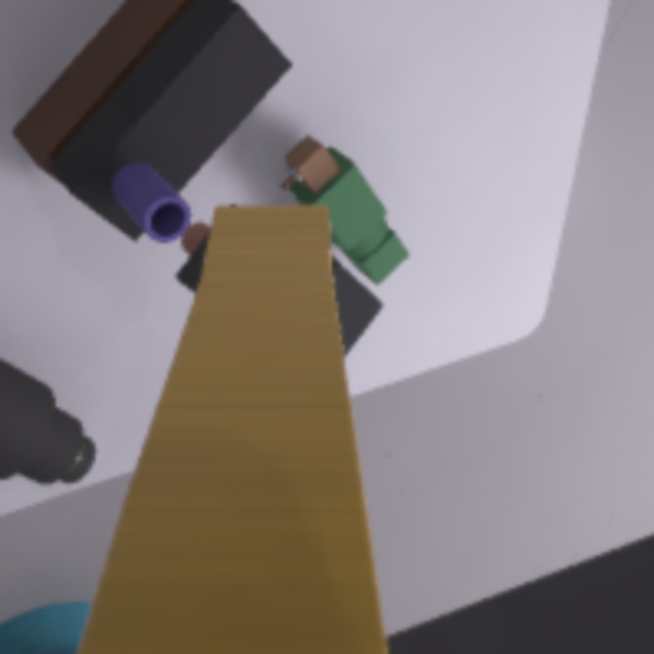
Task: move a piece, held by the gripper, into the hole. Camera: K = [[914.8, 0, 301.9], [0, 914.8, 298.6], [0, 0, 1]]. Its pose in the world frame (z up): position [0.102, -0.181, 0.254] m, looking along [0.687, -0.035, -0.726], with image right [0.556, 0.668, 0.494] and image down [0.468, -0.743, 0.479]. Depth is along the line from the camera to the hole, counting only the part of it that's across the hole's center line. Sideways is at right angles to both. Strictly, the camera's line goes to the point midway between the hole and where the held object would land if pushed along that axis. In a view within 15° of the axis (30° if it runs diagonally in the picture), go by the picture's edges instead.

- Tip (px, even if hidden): [197, 239]
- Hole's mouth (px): [168, 219]
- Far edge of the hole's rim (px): [178, 231]
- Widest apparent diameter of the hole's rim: 38 px
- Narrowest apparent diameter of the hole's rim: 31 px
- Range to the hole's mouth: 22.4 cm
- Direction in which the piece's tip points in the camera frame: [-0.48, -0.31, 0.82]
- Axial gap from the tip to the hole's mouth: 15 mm
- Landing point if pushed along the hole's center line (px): [171, 211]
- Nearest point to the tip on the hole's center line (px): [193, 247]

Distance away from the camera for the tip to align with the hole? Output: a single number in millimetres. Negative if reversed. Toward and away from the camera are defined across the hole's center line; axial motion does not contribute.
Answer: 1

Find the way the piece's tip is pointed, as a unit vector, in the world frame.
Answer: [0.15, -0.12, -0.98]

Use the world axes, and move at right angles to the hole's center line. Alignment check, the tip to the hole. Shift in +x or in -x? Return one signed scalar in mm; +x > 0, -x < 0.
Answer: 1

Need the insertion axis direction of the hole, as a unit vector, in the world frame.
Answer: [0.00, 0.00, -1.00]

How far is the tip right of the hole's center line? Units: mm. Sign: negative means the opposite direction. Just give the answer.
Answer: 2

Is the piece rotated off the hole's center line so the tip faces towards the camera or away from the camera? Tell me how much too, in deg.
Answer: Hard to tell from this view: probably between 4° away and 44° away. I'd look again from closer, or from another side.
